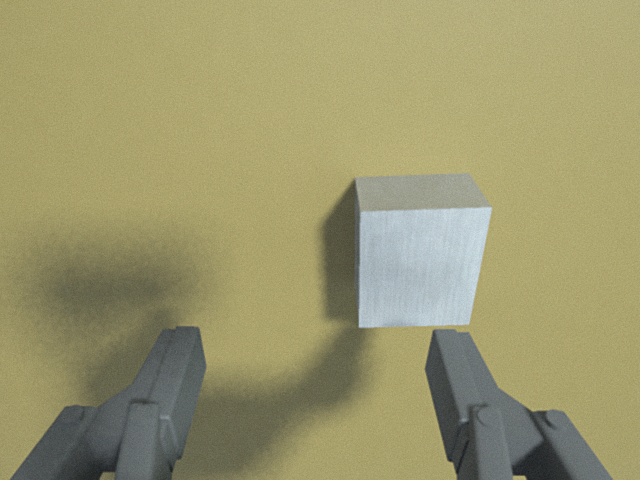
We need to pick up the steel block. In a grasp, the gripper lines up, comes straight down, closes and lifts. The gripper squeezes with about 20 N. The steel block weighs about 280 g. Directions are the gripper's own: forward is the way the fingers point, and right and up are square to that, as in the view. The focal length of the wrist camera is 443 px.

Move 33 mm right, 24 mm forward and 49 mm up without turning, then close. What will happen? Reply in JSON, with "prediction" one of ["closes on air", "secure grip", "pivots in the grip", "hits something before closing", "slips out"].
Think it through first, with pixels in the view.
Open fingertips: [321, 154] and [556, 157]
Their height above the table: 17 mm
Way in: clear.
Between the pads: nothing. They close 5 mm to the side of it.
Answer: {"prediction": "closes on air"}

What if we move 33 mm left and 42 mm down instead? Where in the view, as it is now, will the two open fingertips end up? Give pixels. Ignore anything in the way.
[121, 433] and [312, 435]
